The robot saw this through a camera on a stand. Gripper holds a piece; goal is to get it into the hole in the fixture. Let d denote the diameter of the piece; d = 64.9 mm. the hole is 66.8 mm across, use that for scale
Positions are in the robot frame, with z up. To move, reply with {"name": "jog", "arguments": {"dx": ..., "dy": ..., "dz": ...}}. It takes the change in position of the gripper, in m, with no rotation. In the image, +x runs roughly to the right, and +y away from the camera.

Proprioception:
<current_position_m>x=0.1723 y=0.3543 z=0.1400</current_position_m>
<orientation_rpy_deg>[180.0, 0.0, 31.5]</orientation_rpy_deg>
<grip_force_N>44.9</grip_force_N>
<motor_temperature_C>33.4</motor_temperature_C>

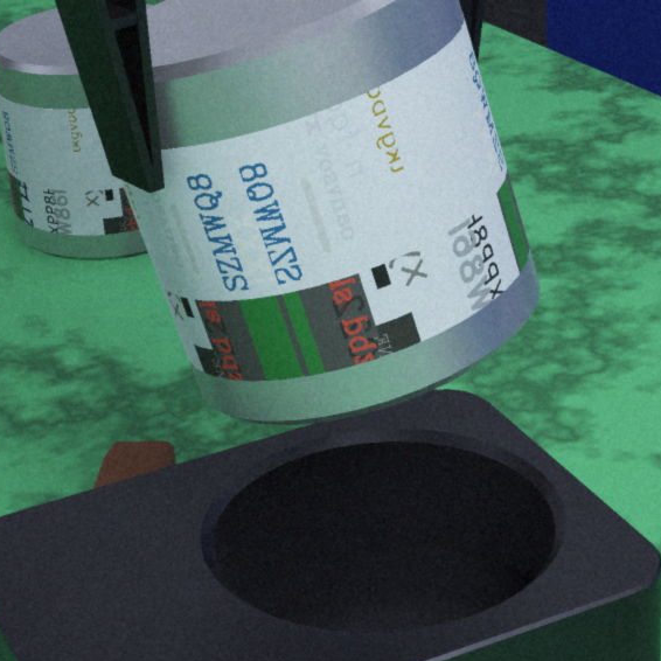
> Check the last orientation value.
[180.0, 0.0, 31.5]

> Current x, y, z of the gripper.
x=0.1723 y=0.3543 z=0.1400
